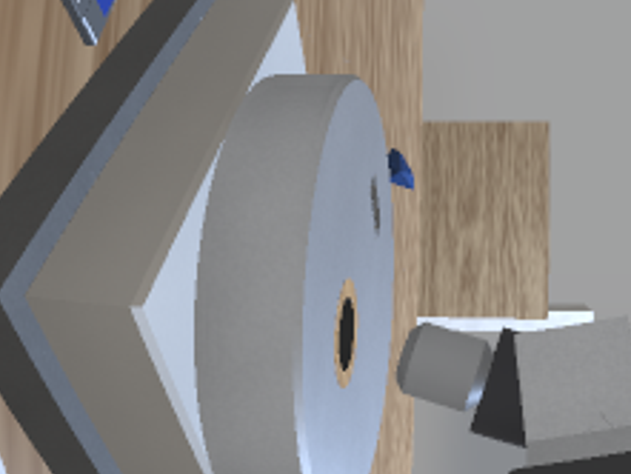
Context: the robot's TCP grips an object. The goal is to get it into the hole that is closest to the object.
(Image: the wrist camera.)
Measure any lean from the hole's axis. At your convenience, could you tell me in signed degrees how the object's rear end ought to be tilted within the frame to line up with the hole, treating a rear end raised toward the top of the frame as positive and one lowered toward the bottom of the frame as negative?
+15.2°
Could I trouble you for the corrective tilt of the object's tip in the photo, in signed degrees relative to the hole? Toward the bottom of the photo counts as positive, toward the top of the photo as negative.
+15.2°
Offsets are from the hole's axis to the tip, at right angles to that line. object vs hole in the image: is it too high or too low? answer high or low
low
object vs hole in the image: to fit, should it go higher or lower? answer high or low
high
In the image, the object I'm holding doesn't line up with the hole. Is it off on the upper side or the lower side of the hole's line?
lower
